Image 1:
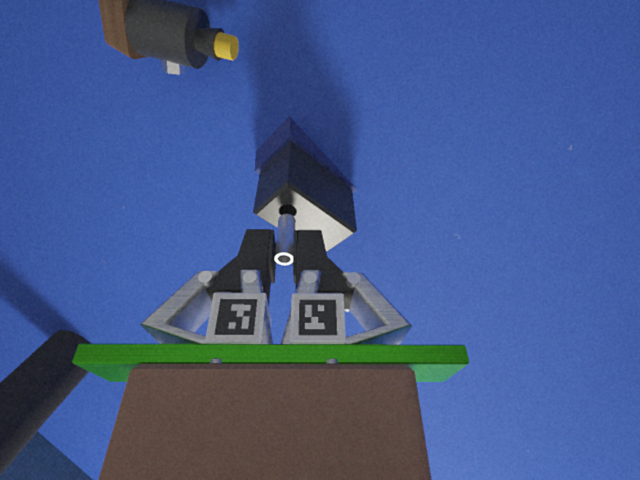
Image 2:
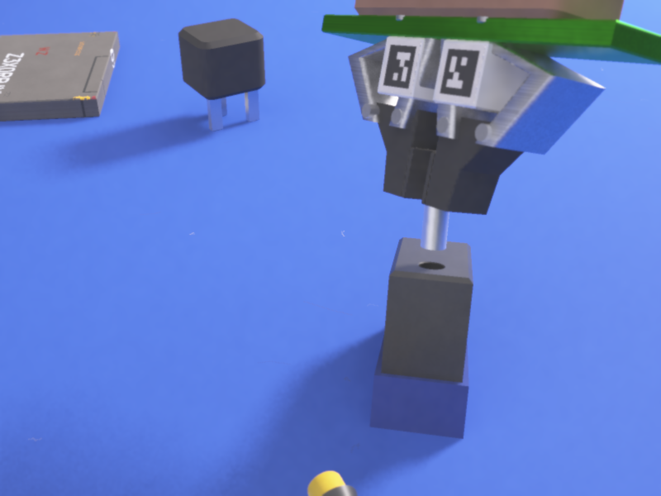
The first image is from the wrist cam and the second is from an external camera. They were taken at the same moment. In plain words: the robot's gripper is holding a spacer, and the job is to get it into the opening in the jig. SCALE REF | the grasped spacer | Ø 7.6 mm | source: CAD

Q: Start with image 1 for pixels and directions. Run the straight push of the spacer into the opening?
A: Yes. It's lined up and straight, so slide it straight in.
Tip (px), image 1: (287, 220)
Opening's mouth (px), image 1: (287, 211)
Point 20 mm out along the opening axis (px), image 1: (285, 244)
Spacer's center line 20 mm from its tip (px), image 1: (284, 255)
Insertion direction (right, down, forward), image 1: [-0.01, -0.73, 0.68]
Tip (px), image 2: (433, 246)
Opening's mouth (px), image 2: (431, 265)
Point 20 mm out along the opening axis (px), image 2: (437, 201)
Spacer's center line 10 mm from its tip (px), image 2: (436, 214)
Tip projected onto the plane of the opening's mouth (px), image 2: (431, 265)
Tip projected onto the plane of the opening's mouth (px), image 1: (287, 211)
